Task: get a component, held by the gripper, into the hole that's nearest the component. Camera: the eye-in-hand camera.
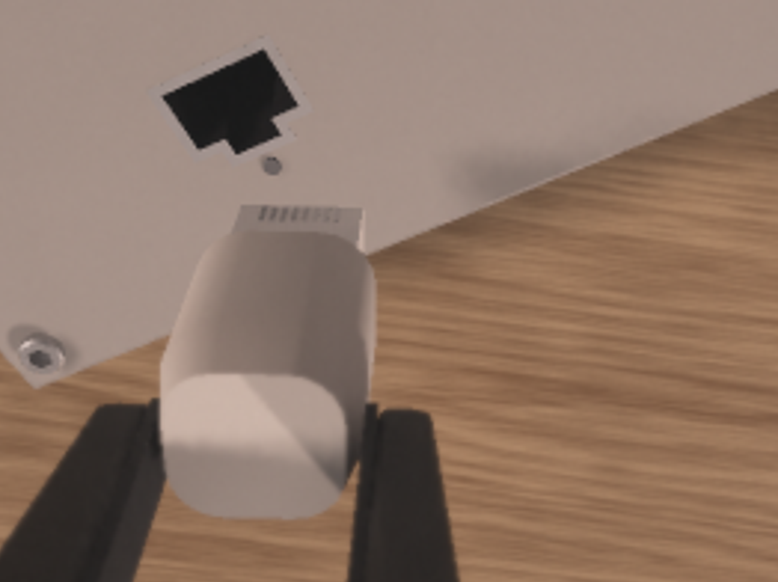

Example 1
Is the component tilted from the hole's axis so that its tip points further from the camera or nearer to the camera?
further
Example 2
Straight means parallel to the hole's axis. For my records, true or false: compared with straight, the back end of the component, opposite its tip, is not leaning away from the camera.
True
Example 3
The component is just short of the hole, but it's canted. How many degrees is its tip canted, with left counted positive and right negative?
-4°
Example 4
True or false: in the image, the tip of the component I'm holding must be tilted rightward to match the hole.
False
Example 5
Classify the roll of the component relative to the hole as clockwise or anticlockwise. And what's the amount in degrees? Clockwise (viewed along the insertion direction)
clockwise, 26 degrees
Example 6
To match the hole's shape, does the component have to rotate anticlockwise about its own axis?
yes
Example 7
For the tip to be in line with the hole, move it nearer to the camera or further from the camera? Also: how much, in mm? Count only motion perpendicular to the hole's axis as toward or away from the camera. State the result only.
nearer, 3 mm
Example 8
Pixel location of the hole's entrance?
(230, 100)
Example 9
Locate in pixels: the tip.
(303, 237)
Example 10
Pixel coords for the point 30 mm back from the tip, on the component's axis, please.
(268, 388)
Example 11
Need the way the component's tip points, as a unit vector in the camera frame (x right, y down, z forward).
[0.00, -0.55, 0.84]
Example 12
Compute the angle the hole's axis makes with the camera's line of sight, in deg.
31 degrees
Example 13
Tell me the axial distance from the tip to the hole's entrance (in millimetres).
19 mm
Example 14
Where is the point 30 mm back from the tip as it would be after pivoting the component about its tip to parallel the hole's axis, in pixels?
(289, 455)
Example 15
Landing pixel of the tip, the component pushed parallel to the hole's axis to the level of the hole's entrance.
(310, 133)
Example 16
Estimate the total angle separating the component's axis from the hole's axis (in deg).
13 degrees
